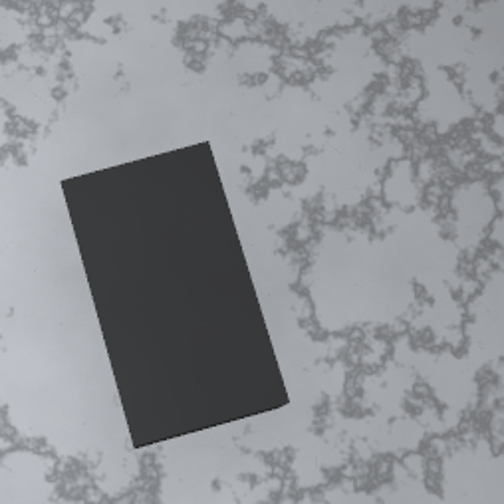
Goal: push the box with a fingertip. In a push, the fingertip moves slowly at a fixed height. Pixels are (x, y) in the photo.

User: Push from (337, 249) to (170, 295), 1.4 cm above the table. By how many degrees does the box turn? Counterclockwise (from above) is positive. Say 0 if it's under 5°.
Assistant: 0
